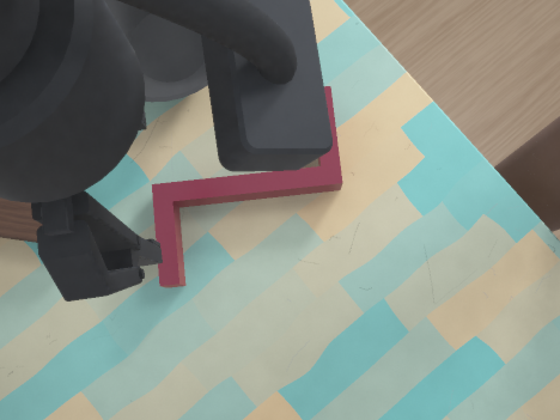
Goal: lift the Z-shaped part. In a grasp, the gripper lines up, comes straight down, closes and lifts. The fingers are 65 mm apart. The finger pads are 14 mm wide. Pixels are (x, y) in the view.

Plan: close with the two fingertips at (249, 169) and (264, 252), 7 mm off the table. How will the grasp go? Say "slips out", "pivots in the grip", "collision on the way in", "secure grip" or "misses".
secure grip
